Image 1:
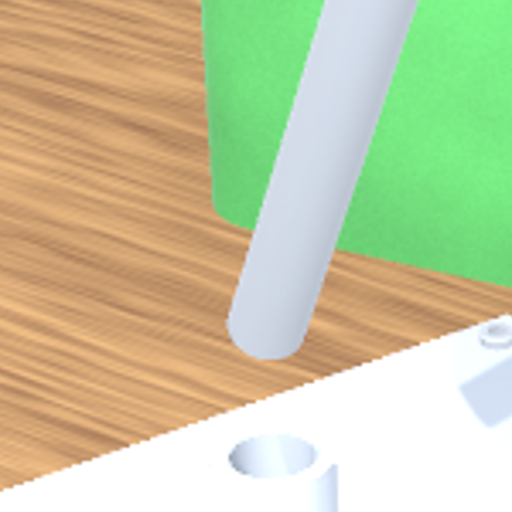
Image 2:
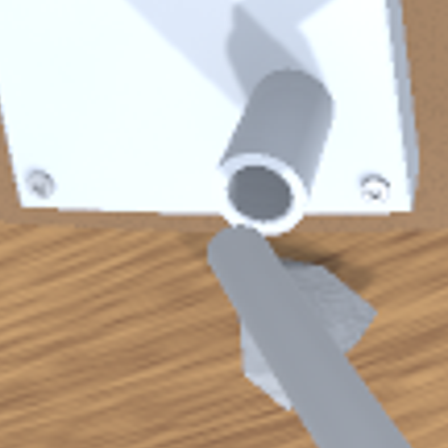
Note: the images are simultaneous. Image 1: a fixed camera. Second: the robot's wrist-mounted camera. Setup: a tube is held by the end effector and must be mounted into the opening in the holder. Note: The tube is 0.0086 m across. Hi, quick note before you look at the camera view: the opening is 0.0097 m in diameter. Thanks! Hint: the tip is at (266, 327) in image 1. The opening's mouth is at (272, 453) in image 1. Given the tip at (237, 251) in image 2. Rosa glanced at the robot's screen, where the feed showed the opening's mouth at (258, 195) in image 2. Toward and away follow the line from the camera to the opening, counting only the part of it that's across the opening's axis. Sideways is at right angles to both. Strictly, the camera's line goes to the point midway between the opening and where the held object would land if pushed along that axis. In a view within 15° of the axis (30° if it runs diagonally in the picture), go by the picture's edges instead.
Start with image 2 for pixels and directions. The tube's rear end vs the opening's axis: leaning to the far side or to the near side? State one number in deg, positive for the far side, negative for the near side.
-11.4

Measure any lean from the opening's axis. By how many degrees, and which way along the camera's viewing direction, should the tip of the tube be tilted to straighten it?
11.4° toward the camera

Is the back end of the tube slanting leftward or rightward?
It slants rightward.

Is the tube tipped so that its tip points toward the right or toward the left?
Its tip points toward the left.
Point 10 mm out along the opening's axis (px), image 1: (268, 377)
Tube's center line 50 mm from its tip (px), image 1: (355, 49)
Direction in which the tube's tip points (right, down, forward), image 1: [-0.25, 0.54, 0.81]
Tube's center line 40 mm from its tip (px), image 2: (340, 412)
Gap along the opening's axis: 16.6 mm
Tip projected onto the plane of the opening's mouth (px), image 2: (258, 194)
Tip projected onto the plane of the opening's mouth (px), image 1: (272, 453)

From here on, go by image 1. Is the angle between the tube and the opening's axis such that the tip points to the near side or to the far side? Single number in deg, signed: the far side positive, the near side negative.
25.1

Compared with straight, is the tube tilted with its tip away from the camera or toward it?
It's tilted with its tip away from the camera.
